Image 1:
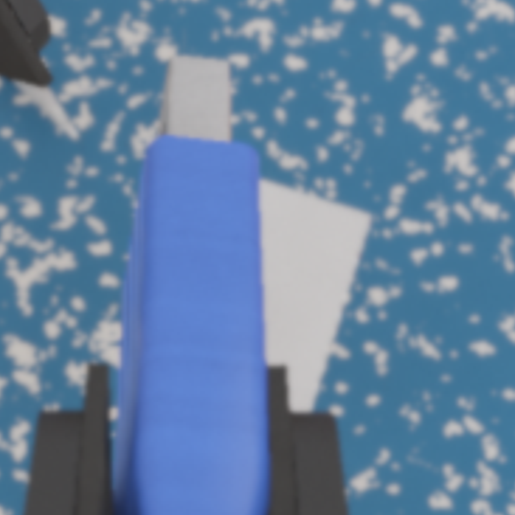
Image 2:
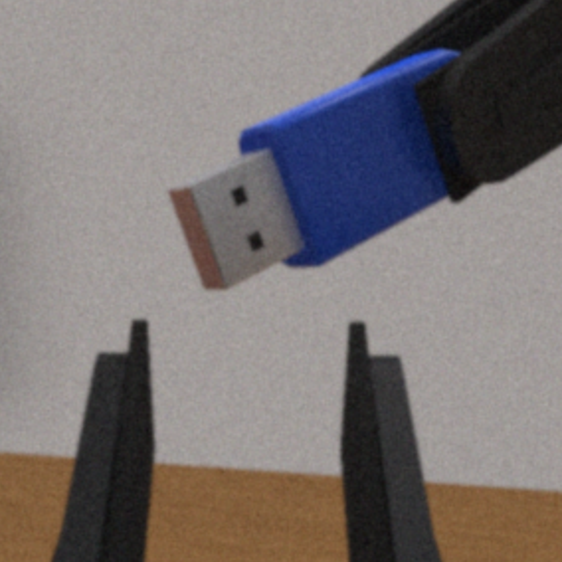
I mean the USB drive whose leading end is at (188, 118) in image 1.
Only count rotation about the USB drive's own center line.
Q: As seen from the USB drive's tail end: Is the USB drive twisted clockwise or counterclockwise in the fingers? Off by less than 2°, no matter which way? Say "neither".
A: Clockwise
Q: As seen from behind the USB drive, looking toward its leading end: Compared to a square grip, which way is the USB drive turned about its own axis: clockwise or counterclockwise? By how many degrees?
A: Clockwise, 8°
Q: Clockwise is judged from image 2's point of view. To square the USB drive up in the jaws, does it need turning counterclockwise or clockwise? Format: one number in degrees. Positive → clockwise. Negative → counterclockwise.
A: +8
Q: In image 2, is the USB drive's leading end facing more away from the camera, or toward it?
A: Toward
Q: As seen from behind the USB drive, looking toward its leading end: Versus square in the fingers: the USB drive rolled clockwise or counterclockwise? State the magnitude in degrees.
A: Clockwise, 8°
